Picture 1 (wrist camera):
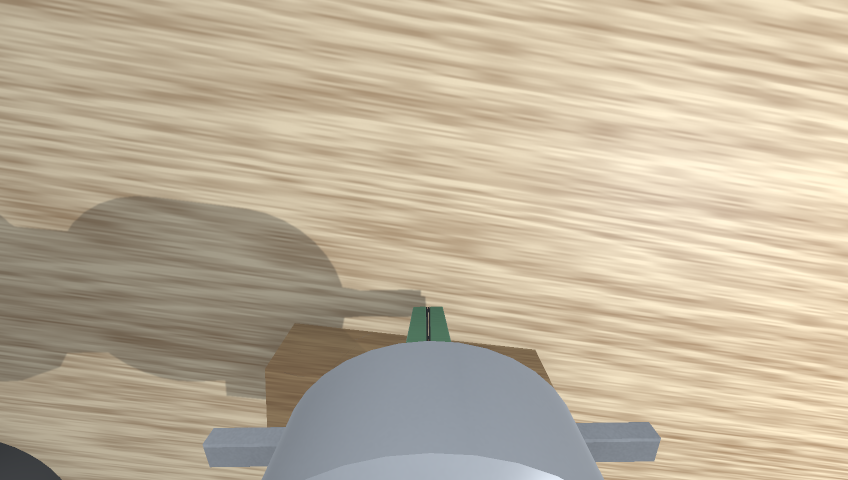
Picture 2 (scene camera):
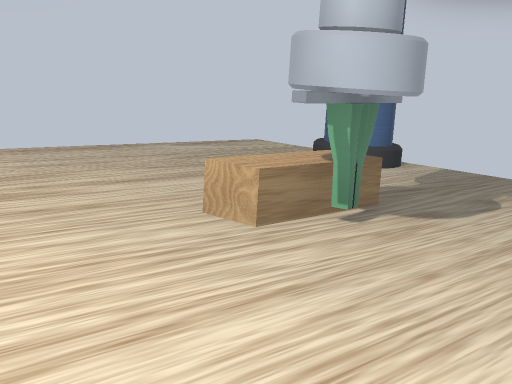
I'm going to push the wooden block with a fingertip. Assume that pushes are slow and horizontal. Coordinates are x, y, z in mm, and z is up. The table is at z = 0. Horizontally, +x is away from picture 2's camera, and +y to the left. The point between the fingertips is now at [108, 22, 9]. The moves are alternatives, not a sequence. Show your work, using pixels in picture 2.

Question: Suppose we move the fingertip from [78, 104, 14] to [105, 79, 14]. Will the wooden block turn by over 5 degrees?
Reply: Center of mass: [298, 183]
Path: [202, 198] to [249, 192]
The line of the push goes through the center of mass.
That leaves almost no lever to turn it.
Answer: No.

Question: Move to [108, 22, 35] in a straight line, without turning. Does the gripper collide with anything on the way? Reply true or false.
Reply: Path of the gripper's tip: [344, 206] to [348, 162]
Height above the table: 9 mm to 35 mm
Nothing is in the way.
Answer: false
